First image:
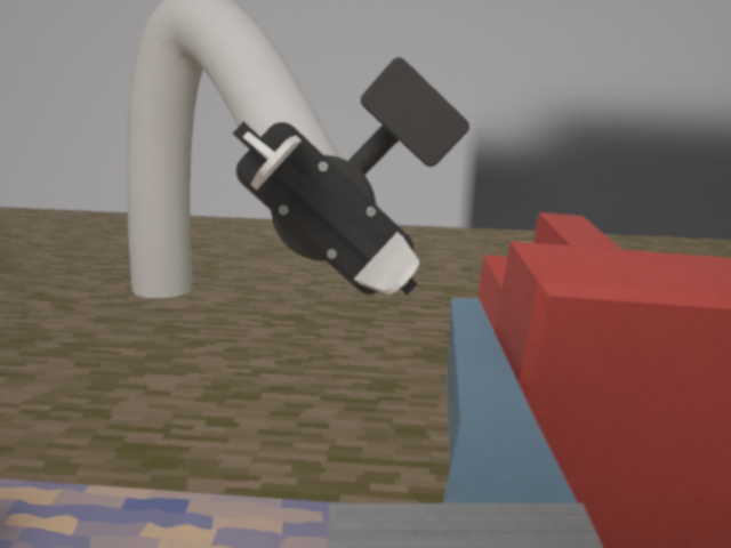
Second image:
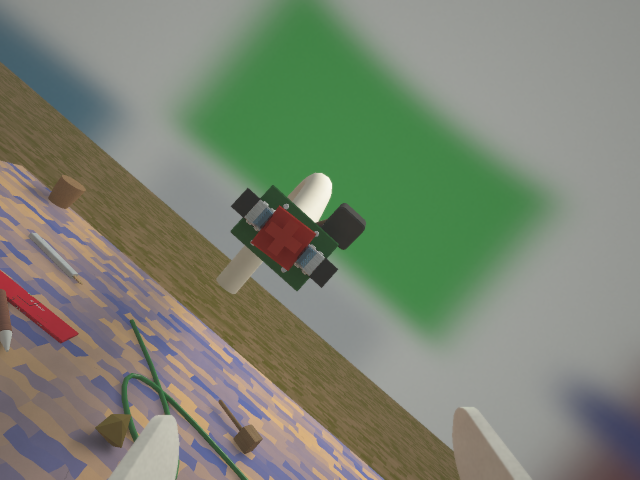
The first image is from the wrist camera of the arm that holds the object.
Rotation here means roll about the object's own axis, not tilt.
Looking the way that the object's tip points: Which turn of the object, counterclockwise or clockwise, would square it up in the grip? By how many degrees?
5 degrees counterclockwise
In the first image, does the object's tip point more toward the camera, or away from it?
Away
